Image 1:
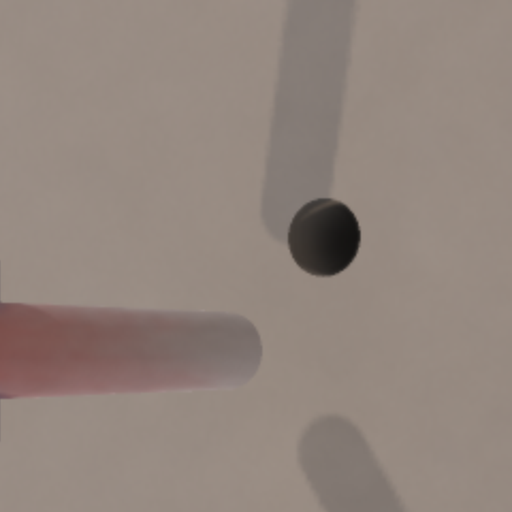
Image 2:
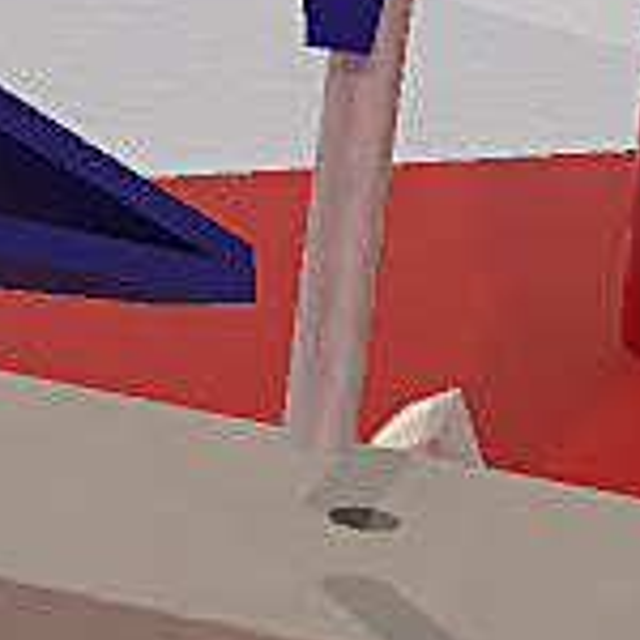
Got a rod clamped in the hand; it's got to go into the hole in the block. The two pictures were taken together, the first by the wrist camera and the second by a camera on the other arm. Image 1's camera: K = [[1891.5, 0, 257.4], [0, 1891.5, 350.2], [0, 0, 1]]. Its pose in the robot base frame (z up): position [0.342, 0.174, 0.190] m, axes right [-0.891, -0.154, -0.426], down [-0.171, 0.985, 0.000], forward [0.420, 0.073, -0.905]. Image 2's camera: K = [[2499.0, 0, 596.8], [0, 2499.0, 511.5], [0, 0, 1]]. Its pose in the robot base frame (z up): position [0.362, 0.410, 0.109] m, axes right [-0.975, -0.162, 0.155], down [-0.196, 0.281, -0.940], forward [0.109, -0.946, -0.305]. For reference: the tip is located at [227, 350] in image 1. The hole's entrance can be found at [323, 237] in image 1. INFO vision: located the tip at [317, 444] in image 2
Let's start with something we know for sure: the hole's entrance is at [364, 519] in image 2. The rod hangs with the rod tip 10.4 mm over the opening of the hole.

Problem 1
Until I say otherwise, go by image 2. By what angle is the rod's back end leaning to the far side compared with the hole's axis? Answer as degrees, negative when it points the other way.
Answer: 0
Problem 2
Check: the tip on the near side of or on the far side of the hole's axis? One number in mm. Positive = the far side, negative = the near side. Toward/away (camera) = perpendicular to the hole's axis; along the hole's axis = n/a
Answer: -10
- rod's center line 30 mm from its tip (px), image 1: [51, 350]
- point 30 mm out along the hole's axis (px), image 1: [174, 216]
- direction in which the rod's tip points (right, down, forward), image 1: [0.43, 0.00, 0.90]
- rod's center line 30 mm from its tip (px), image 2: [356, 133]
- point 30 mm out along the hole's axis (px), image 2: [403, 228]
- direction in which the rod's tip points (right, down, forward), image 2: [-0.15, 0.94, 0.31]
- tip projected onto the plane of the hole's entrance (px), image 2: [304, 545]
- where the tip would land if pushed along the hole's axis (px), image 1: [275, 350]
